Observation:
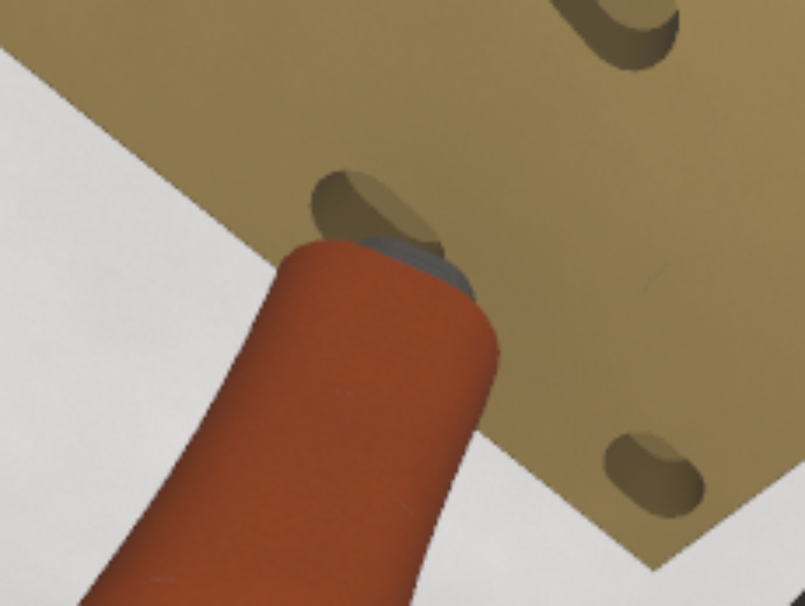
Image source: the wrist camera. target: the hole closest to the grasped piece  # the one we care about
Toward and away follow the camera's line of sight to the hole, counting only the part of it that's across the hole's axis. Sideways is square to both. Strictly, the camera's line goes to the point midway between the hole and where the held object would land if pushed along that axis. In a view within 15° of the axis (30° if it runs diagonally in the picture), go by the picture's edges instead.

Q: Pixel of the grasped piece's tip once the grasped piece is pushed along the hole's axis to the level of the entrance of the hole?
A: (428, 251)
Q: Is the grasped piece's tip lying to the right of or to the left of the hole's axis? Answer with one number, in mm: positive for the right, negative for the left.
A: 6
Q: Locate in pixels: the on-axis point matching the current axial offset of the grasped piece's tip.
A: (363, 266)
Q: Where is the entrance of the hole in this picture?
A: (379, 235)
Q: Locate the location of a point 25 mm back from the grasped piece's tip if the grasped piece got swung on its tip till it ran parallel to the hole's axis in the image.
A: (370, 380)
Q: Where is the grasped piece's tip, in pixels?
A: (414, 282)
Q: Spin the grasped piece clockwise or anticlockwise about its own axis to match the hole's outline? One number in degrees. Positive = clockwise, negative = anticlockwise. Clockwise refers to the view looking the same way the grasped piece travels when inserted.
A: 23
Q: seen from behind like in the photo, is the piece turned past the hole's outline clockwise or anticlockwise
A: anticlockwise
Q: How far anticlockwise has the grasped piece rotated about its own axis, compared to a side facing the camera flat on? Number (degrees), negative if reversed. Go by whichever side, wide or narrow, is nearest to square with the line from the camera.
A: 7
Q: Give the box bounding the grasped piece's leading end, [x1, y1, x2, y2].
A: [353, 235, 473, 326]
